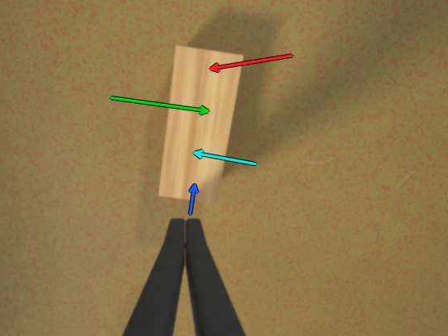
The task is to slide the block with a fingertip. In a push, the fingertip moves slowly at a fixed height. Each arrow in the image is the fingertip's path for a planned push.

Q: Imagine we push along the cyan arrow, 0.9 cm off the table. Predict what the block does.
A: It slides, and turns clockwise by about 30° (seen from above).
